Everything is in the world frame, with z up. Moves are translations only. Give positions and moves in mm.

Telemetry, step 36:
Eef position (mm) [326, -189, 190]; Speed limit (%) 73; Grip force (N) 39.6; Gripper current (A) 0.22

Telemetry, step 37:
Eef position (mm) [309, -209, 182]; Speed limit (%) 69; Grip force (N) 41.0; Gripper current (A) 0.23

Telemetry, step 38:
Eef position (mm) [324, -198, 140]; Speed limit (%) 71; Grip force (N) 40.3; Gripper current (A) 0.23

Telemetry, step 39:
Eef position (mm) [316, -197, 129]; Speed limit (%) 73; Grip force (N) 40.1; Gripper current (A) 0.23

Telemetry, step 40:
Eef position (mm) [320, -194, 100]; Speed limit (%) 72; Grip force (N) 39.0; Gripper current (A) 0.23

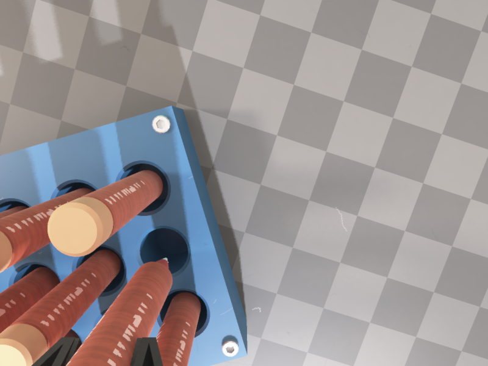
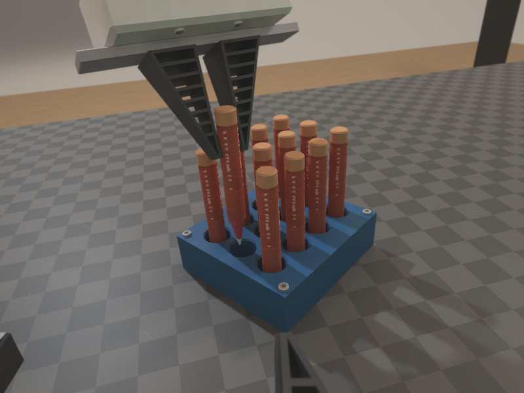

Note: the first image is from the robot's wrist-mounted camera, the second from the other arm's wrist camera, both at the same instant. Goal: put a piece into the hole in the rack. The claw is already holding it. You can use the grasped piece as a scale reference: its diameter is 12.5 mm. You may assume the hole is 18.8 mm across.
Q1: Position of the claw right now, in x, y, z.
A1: [320, -194, 100]
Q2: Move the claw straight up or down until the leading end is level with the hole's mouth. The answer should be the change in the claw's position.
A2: [0, 0, -2]
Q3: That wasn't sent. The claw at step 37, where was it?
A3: [309, -209, 182]
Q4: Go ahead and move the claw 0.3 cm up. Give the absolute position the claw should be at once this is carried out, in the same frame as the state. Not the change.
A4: [320, -194, 103]
